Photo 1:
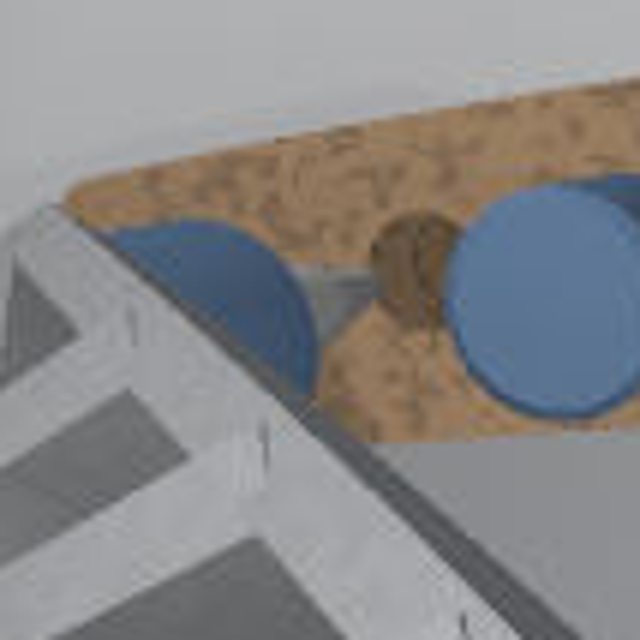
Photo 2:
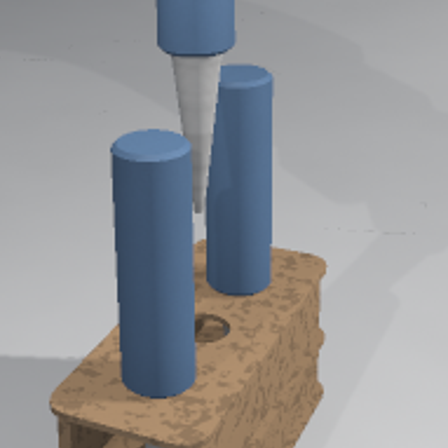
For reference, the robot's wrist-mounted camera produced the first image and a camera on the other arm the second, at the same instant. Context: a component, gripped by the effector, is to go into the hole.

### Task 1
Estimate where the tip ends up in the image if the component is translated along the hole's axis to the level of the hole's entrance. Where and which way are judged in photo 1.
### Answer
(454, 255)

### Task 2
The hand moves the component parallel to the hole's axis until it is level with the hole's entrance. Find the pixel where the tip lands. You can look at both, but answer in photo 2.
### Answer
(201, 337)

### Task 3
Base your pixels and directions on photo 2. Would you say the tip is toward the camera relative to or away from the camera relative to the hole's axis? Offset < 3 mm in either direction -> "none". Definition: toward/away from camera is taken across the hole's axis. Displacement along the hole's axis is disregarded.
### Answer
toward

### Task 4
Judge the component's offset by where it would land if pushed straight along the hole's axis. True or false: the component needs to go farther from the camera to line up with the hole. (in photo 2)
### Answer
True

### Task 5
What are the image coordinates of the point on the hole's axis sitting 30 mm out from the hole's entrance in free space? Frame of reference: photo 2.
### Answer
(199, 207)

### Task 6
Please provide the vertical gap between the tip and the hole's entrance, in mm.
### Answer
30.9 mm

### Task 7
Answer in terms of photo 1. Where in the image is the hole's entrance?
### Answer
(424, 272)

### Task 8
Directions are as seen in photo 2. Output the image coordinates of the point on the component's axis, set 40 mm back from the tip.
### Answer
(196, 30)

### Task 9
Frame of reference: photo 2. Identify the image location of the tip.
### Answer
(199, 211)

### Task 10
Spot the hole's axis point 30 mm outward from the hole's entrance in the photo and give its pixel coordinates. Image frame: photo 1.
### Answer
(339, 304)

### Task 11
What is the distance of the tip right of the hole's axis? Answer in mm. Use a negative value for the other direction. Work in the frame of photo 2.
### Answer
-0.1

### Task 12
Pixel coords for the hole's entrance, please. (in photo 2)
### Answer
(201, 327)

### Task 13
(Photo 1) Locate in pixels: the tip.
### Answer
(373, 283)

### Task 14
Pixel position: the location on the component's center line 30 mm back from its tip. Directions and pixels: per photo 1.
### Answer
(243, 330)

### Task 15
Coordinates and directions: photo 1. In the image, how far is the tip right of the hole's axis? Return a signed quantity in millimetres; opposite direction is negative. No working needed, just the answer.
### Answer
3.2

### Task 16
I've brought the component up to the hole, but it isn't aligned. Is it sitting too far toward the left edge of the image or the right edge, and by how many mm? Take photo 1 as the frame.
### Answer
The right edge, 3.2 mm
